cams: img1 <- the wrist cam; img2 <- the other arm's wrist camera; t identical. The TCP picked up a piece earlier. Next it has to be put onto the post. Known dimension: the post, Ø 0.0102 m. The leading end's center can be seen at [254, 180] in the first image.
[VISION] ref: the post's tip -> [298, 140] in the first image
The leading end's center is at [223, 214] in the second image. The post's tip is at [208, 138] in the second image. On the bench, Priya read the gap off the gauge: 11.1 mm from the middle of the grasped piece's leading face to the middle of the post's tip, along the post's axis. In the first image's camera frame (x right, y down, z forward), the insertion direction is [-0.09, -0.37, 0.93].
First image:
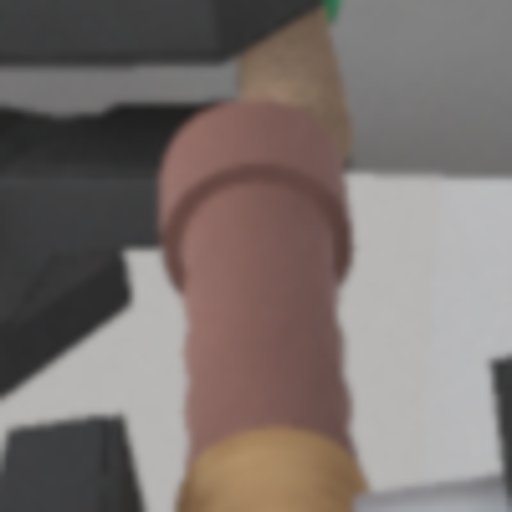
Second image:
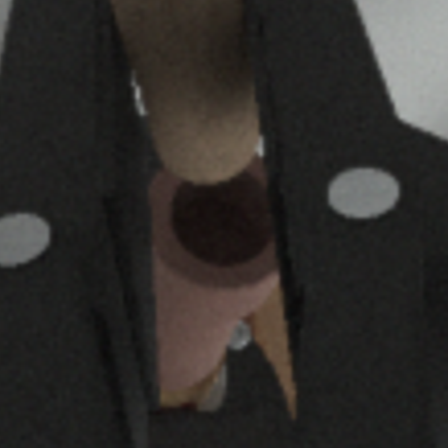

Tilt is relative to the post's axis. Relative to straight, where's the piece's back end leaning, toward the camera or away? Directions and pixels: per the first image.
It's leaning away from the camera.
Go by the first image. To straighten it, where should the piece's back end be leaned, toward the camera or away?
It should be leaned toward the camera.
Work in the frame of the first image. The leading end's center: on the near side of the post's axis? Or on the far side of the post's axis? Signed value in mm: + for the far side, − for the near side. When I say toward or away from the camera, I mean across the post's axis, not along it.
0
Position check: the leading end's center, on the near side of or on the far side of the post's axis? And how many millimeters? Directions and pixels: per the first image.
0 mm
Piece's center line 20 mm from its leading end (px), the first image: [261, 303]
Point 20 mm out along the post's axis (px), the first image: [307, 206]
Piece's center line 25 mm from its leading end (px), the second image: [193, 291]
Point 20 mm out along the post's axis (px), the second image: [222, 202]
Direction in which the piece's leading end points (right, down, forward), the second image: [0.16, -0.47, -0.87]
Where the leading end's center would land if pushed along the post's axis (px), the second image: [215, 179]
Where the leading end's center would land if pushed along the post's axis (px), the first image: [251, 144]
